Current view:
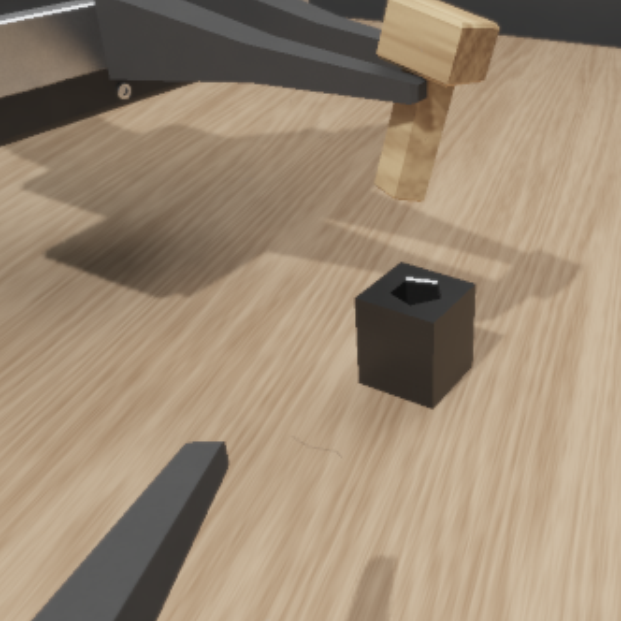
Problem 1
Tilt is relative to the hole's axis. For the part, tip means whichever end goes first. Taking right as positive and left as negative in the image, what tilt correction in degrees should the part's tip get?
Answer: 14°
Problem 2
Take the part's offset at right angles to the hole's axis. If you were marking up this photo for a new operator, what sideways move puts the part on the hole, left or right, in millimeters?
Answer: Right, 4 mm
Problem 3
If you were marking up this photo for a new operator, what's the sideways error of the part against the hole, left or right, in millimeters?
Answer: Left, 4 mm
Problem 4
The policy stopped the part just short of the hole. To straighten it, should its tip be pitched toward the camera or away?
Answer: Its tip should be pitched away from the camera.
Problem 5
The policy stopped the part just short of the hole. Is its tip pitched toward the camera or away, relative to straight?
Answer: Its tip is pitched toward the camera.
